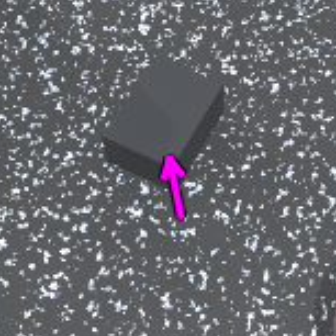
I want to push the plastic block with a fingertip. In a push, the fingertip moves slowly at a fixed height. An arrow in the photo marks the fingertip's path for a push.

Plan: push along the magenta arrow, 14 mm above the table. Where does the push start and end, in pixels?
From (180, 216) to (169, 158)

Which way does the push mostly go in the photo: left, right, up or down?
up

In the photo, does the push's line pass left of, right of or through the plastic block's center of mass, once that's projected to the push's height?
Through it

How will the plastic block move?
It slides along with almost no turn.
